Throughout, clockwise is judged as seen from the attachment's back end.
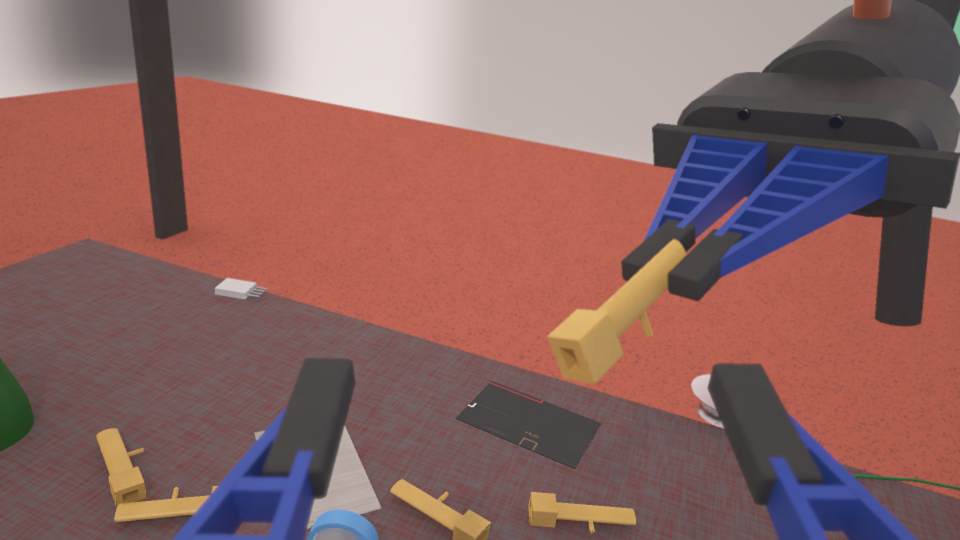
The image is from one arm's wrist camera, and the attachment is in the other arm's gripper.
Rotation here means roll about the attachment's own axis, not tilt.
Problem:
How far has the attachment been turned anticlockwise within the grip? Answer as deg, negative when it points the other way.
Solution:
-15
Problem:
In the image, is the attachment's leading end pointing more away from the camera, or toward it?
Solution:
Toward
